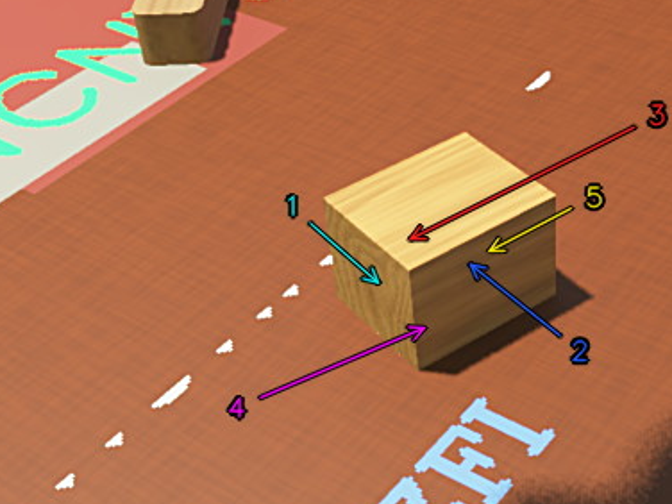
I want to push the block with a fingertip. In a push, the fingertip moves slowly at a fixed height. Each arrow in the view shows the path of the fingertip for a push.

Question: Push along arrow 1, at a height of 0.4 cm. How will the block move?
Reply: It slides, and turns counterclockwise by about 20° (seen from above).
